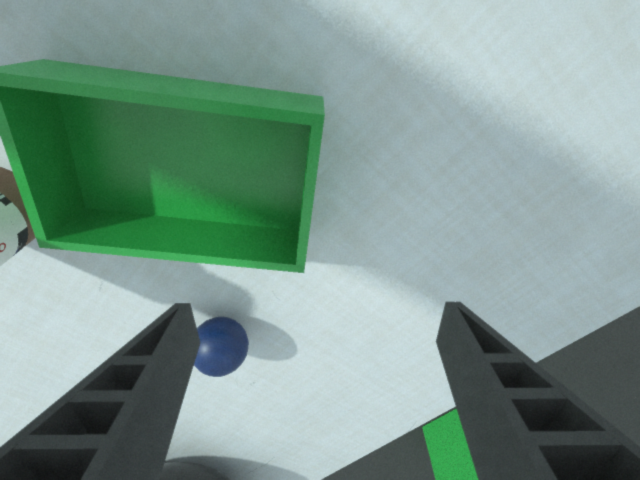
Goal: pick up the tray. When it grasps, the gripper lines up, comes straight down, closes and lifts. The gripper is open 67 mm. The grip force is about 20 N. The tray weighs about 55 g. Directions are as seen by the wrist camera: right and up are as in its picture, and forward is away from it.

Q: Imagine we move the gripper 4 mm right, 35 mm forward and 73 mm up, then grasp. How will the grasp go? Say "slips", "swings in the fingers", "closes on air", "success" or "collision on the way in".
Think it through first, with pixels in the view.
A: Open fingertips: [240, 105] and [420, 104]
Their height above the table: 17 mm
Way in: a finger hits the tray at [218, 100].
Answer: collision on the way in
